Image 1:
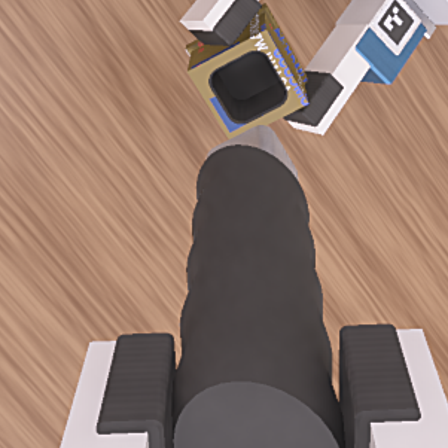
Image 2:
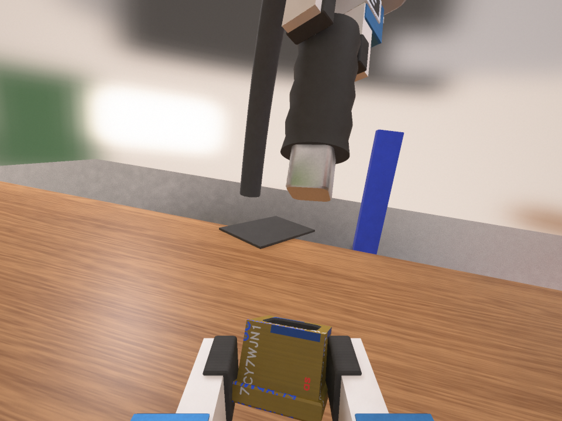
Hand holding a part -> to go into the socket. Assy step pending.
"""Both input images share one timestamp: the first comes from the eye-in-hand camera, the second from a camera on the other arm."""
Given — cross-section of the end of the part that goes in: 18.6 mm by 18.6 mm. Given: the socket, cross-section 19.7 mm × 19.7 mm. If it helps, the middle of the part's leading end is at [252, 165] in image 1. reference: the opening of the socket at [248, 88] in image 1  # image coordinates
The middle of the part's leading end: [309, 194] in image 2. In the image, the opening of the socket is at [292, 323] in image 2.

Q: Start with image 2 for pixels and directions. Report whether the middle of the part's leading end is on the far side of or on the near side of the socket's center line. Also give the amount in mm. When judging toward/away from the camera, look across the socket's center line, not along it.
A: 0 mm
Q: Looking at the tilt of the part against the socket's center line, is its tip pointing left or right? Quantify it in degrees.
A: 0°
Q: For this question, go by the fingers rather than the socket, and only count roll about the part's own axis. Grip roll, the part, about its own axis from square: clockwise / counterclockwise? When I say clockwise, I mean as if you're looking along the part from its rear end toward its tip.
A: counterclockwise
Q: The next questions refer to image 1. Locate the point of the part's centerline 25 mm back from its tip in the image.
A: [253, 218]
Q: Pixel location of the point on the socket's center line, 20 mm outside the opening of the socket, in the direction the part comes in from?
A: [249, 112]
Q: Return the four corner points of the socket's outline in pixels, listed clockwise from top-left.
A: [206, 76], [260, 47], [290, 99], [236, 126]
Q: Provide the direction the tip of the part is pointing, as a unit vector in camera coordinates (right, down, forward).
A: [-0.04, -0.30, 0.95]
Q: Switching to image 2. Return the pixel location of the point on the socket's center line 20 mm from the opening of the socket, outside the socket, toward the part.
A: [299, 272]
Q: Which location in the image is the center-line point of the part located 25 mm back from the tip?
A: [315, 142]
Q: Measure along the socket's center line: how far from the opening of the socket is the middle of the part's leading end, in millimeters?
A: 54 mm
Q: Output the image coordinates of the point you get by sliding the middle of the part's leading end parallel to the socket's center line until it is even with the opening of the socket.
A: [292, 323]
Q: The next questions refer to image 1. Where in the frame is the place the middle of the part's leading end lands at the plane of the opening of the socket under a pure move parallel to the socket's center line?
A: [249, 87]
